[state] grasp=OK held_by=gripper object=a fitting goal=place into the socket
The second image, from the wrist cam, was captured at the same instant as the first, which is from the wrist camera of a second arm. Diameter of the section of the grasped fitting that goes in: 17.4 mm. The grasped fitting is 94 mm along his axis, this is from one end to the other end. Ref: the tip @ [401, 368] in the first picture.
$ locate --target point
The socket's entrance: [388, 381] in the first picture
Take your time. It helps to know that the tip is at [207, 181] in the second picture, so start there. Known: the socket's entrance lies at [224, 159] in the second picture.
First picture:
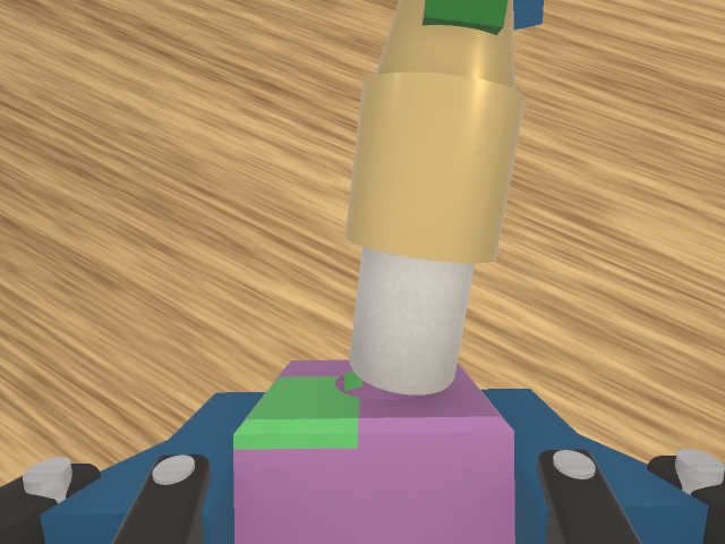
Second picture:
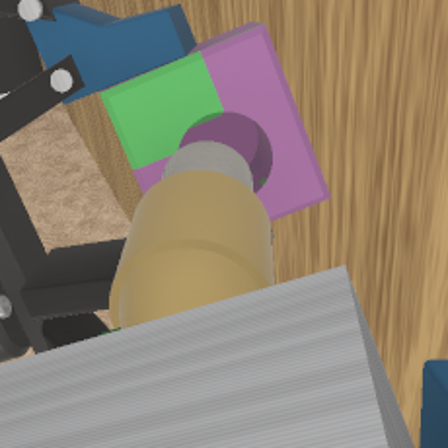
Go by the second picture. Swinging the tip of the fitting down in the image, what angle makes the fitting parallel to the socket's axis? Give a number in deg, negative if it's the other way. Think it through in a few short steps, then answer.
Tip at [207, 181]
50 mm back along its center line: [187, 344]
If it were straight, that would be at [235, 276]
The difference has a component of 72.4 px down in the image
At about 7.37 px/mm, that's 72.4 / 7.37 = 9.8 mm
Its rear end leans asin(9.8 / 50) = 11° that way, so its tip points up in the image
Answer: 11
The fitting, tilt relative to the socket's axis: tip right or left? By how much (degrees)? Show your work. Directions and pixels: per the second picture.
Tip at [207, 181]
50 mm back along its center line: [187, 344]
If it were straight, that would be at [235, 276]
The difference has a component of 45.6 px left
At about 7.87 px/mm, that's 45.6 / 7.87 = 5.8 mm
Its rear end leans asin(5.8 / 50) = 7° that way, so its tip points right
Answer: 7 degrees right
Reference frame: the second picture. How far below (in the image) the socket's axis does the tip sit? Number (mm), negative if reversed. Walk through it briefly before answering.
Tip at [207, 181], socket at [224, 159]
Gap along the axis ≈ 3.5 mm
Pushed straight in, it lands at [206, 176]
Its miss has a component of 17.8 px down in the image
Scale that way ≈ 4.93 px/mm
Offset = 17.8 / 4.93 = 3.6 mm
Answer: 3.6
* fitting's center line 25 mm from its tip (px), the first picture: [423, 217]
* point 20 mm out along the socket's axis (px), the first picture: [387, 267]
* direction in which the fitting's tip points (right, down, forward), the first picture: [-0.12, 0.97, 0.19]
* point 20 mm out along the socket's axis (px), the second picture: [235, 183]
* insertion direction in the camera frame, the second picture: [0.01, -0.20, 0.98]
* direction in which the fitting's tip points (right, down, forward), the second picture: [0.12, -0.39, 0.91]
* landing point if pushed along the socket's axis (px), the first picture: [401, 389]
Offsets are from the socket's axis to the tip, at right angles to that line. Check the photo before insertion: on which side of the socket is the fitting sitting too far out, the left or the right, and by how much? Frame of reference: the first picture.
The right, 2.2 mm
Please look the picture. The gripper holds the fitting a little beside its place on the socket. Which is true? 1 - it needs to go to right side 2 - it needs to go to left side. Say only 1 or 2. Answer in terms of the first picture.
2
